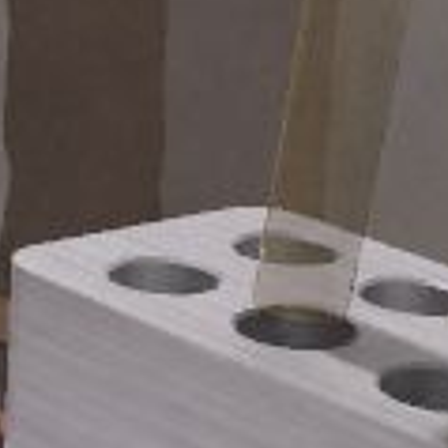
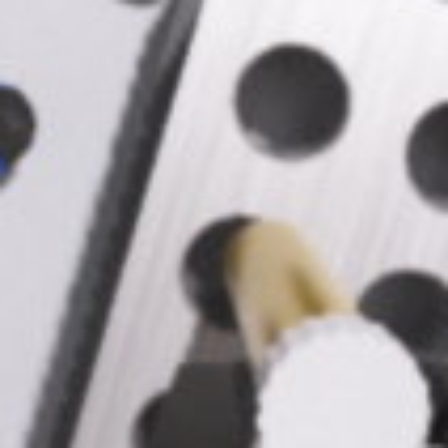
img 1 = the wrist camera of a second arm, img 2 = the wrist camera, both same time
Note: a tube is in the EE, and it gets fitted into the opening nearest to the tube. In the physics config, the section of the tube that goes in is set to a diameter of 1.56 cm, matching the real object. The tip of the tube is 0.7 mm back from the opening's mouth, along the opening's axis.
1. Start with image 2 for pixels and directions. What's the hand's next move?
Tilt the tube's back end 3° left and 4° up in the image, pivoting on its tip. Shift the tube 5.1 mm left and 1.8 mm down in the image. Then slide it straight in.
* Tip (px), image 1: (298, 312)
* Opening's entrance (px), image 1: (294, 327)
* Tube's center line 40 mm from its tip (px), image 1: (345, 65)
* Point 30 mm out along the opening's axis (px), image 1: (314, 140)
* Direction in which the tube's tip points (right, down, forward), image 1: [-0.17, 0.91, 0.37]
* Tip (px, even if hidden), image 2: (269, 265)
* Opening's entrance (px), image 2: (239, 275)
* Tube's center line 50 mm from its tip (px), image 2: (303, 334)
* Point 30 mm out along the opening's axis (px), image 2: (244, 301)
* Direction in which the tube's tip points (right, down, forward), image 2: [-0.05, -0.26, 0.97]
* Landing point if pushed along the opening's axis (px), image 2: (269, 264)
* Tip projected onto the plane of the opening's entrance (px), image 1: (298, 316)
